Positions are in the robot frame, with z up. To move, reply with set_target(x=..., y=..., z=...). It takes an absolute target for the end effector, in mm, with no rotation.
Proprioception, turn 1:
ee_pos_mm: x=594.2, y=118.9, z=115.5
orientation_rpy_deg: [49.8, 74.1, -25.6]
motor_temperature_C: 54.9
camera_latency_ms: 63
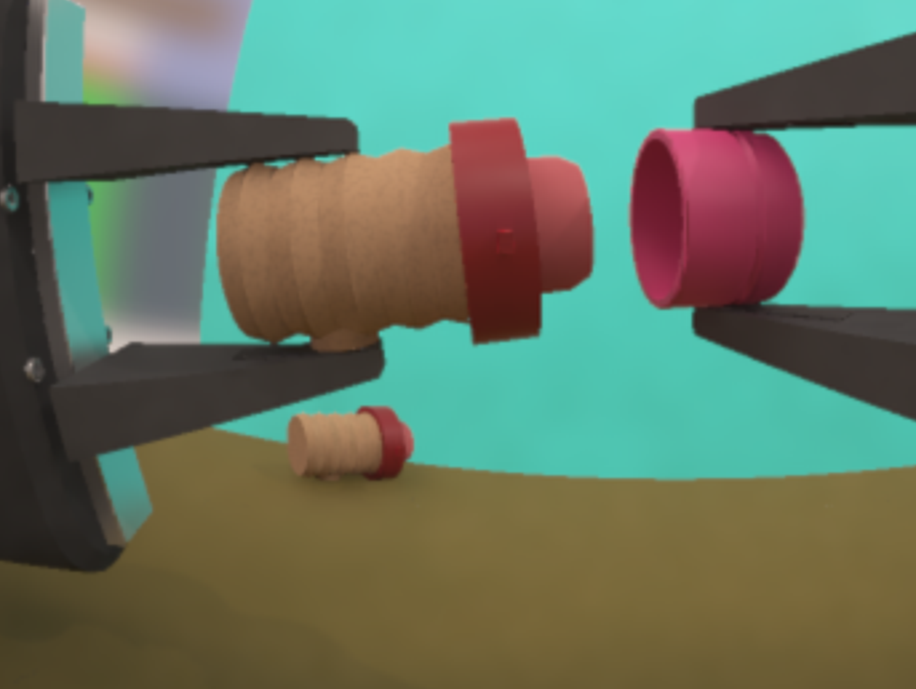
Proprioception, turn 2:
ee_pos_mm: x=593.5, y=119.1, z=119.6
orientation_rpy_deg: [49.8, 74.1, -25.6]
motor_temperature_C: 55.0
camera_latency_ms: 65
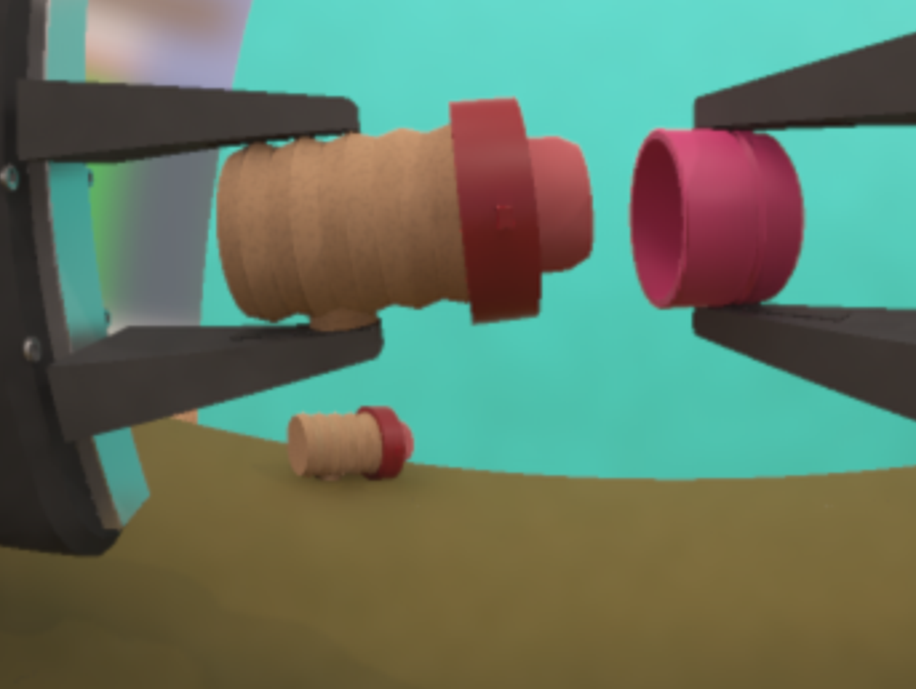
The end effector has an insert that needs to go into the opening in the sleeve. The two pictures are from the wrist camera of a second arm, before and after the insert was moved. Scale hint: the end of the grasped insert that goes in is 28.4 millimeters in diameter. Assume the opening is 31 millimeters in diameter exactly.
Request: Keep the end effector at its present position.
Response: set_target(x=593.5, y=119.1, z=119.6)
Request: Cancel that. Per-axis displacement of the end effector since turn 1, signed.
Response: x=-0.7, y=0.2, z=4.1
